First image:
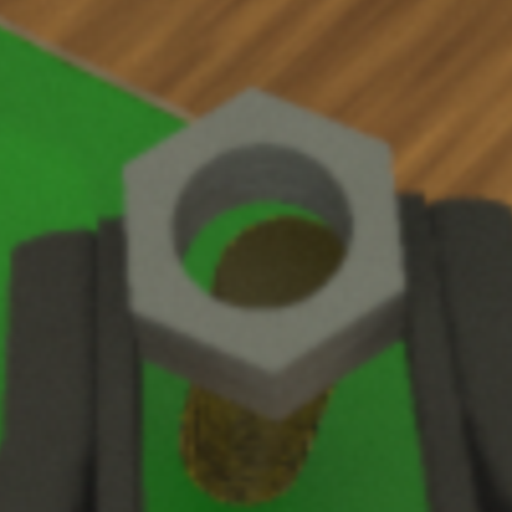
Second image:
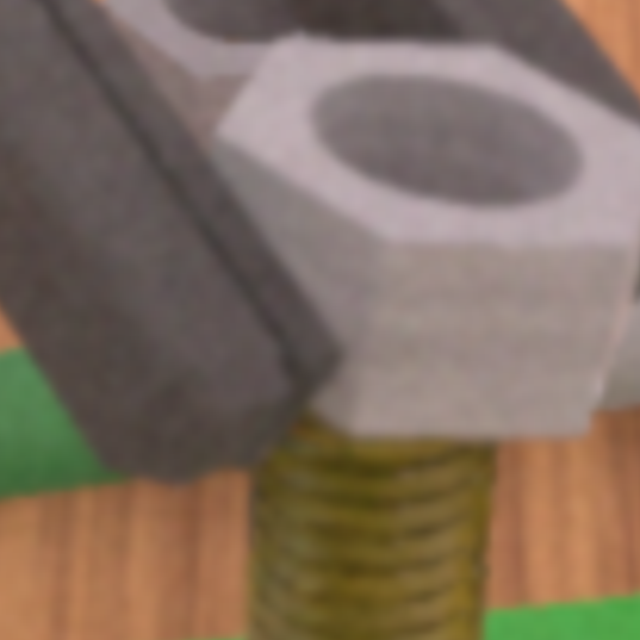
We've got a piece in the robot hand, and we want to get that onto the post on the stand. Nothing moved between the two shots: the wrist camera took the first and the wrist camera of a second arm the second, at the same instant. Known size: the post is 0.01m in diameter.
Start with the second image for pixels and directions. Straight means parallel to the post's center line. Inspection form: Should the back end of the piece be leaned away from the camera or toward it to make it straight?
The back end should be leaned 3° toward the camera.
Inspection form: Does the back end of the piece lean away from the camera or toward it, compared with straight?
The back end leans 3° away from the camera.
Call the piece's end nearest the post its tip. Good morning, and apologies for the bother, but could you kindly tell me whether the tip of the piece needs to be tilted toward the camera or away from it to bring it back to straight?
Away
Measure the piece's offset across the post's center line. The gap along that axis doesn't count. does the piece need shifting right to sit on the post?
no
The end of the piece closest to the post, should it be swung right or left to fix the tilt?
It should be swung right.
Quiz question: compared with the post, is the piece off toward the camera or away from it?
Away from it
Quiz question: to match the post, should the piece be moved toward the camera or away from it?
Toward it
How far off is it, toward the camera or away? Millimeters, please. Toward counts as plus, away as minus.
-1 mm
